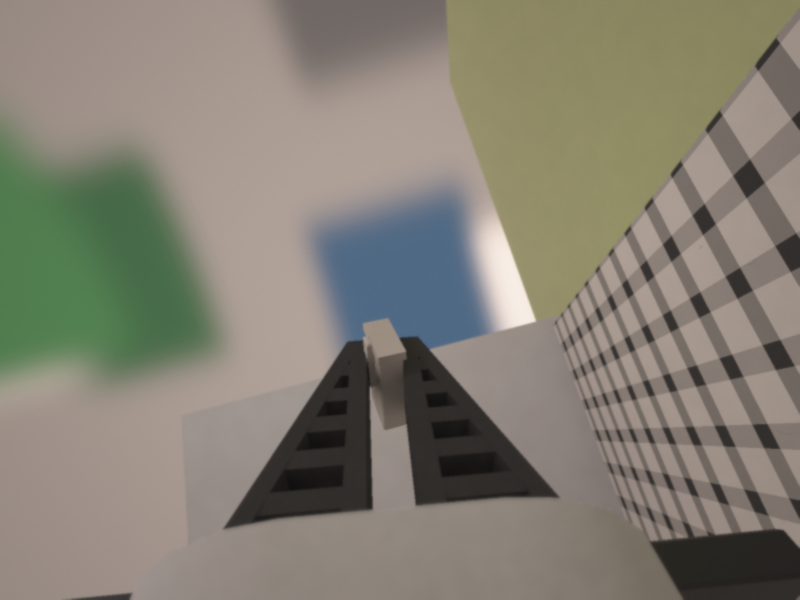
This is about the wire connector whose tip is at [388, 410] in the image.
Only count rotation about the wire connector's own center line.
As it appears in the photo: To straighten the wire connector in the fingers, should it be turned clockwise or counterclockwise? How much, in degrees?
13 degrees clockwise
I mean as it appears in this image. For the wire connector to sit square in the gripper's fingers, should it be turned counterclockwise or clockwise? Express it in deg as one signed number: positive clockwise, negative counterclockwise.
13
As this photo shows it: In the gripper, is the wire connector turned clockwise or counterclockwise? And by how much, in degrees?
13 degrees counterclockwise
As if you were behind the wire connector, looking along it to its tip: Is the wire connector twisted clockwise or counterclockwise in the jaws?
Counterclockwise
